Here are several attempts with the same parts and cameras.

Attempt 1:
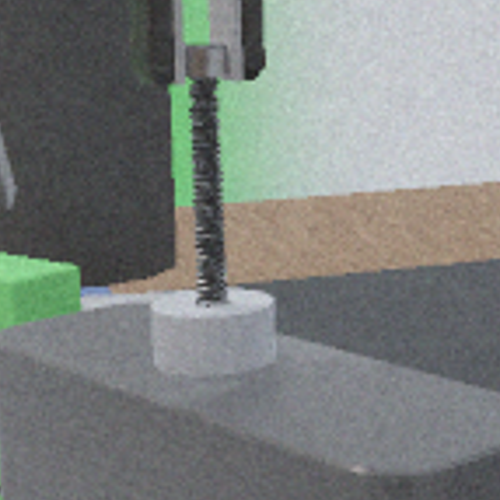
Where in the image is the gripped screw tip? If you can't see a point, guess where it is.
(212, 301)

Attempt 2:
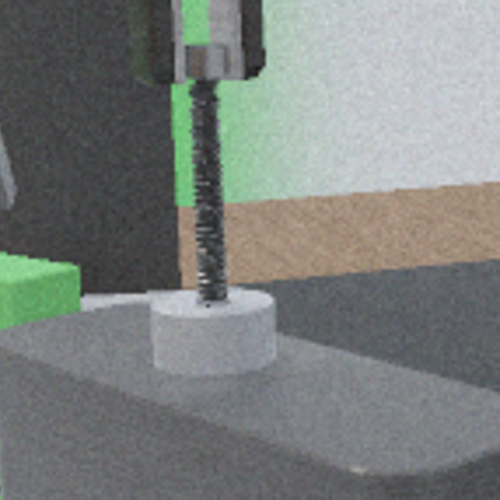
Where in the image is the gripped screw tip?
(213, 301)

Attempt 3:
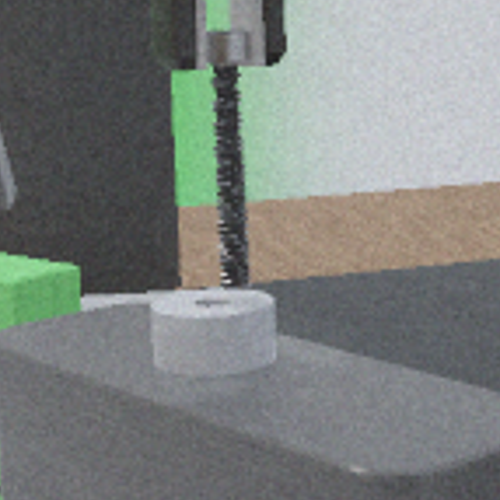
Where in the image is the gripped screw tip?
(236, 287)

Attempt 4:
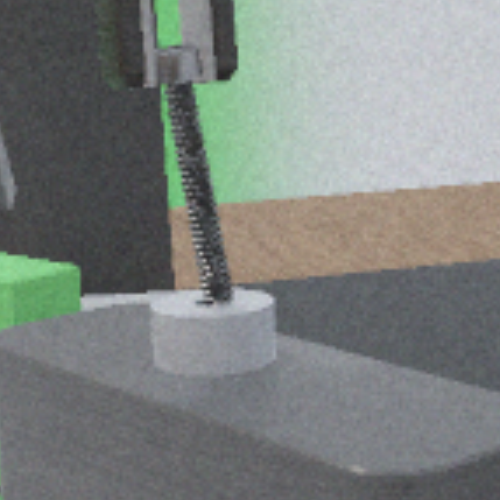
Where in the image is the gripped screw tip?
(219, 302)
